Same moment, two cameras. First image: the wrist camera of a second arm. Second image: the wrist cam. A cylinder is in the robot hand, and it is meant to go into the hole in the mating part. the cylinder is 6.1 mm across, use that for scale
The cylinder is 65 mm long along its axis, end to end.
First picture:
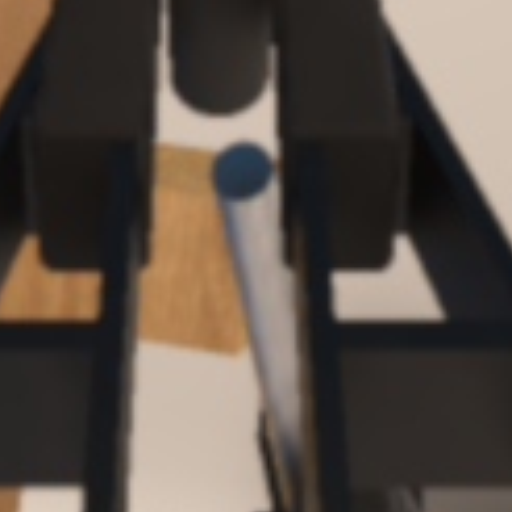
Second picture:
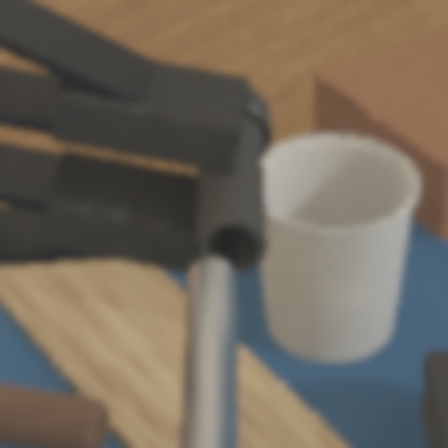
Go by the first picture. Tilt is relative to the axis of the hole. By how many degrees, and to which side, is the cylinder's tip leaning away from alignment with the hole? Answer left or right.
8 degrees, left

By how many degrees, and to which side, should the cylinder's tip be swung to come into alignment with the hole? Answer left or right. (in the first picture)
8 degrees, right

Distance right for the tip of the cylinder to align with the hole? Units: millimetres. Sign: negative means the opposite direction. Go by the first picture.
-1.9

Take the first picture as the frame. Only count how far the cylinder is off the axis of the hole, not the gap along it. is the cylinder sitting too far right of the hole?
yes

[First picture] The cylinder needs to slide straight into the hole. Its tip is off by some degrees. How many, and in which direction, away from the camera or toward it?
2 degrees, away from the camera.

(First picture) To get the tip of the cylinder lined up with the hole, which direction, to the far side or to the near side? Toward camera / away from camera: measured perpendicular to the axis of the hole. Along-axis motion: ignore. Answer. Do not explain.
Far side

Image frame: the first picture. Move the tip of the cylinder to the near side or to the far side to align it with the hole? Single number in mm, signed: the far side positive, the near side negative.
2.9
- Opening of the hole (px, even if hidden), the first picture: (219, 74)
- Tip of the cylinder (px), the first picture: (242, 170)
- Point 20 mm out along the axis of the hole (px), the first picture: (222, 210)
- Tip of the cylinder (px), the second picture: (212, 280)
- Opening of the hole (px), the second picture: (232, 248)
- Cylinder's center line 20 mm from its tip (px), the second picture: (210, 374)
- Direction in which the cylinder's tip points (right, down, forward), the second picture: [-0.01, -0.33, 0.94]
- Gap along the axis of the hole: 9.6 mm
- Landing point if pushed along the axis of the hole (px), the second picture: (212, 233)
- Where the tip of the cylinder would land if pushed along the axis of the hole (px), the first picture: (241, 102)
